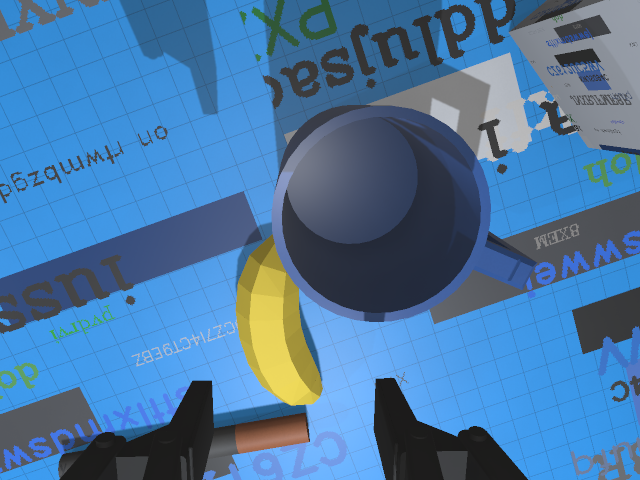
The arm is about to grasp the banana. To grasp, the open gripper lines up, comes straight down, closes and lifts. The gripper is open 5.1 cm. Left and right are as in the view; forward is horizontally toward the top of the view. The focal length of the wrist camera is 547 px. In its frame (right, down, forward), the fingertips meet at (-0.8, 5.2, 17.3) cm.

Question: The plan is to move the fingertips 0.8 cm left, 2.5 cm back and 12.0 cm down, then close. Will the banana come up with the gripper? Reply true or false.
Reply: true

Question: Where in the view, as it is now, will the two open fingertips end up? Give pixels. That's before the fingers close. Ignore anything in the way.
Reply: (232, 329) and (327, 328)

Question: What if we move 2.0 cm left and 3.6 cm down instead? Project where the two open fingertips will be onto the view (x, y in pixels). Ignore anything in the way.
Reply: (173, 357) and (309, 355)

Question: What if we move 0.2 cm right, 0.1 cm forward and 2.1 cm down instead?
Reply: (226, 370) and (370, 369)
